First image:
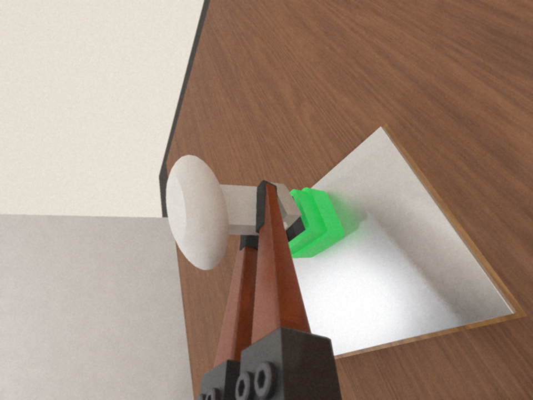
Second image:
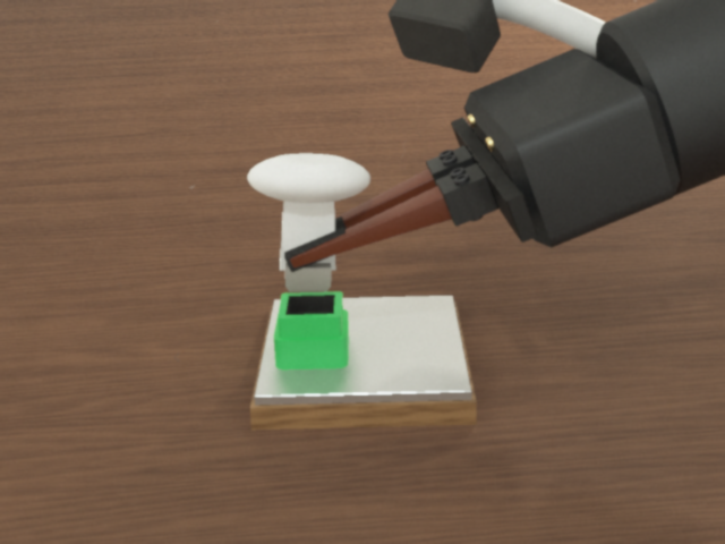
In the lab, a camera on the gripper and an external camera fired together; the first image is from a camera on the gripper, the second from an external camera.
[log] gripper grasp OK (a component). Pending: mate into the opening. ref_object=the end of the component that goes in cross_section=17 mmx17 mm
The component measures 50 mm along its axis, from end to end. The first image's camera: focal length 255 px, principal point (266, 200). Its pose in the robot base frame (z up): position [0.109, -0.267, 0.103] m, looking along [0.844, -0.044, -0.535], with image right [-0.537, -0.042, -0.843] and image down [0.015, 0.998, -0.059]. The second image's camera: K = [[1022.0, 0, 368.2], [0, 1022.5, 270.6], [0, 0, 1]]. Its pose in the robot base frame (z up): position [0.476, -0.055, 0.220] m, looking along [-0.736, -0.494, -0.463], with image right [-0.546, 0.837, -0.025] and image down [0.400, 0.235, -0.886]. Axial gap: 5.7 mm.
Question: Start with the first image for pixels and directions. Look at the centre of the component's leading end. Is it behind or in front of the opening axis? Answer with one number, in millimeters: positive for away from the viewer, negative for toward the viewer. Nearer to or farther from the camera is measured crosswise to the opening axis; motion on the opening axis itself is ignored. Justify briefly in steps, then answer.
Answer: The first image: tip at (285, 211), opening at (287, 222)
The second image: tip at (307, 284), opening at (310, 304)
Let g be the gap along the axis, d the offset away from the first image's camera, and s the offset downward in the first image
s ≈ -4.9 mm
In the first image it looks 1.1 mm out along the axis: 0.75 g + 0.67 d + 0.02 s = 1.1
In the second image it looks 7.9 mm out along the axis: 0.91 g - 0.32 d - 0.25 s = 7.9
Solving: g = 5.7 mm, d = -4.6 mm
=> -4.6
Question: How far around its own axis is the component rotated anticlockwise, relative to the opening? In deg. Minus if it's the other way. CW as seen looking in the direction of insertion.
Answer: 5
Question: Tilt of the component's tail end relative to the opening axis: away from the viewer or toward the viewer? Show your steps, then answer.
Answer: Tip at (285, 211)
30 mm back along its center line: (227, 208)
If it were straight, that would be at (226, 204)
The difference has a component of 1.5 px toward the viewer
At about 1.26 px/mm, that's 1.5 / 1.26 = 1.2 mm
Its tail end leans asin(1.2 / 30) = 2° that way, so its tip points away from the viewer
=> toward
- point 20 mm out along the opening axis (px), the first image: (252, 219)
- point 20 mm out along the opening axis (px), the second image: (308, 255)
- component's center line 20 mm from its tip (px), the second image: (308, 235)
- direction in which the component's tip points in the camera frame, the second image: [-0.04, 0.93, 0.37]
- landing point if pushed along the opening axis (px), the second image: (307, 297)
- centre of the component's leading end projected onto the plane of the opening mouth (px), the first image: (294, 212)
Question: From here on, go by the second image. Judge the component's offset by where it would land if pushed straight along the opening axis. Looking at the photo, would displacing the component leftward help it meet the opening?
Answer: No
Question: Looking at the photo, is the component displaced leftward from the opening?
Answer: Yes
